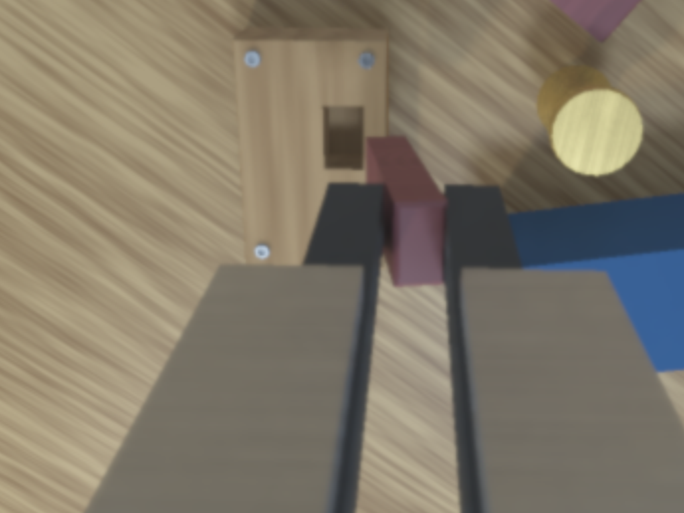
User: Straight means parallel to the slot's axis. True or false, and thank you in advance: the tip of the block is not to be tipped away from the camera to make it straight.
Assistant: True

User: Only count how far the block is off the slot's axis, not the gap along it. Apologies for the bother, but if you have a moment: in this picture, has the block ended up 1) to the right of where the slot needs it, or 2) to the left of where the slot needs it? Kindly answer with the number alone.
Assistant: 1

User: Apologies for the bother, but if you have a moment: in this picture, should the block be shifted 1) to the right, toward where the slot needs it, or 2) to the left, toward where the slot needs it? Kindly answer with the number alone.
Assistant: 2

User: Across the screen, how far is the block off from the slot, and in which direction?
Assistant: 13.1 mm to the right

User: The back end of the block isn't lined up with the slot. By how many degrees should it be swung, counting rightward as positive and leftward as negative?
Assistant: -8°

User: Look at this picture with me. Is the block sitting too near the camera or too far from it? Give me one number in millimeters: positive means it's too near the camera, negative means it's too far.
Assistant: -2.8 mm

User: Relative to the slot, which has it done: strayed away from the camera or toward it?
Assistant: away
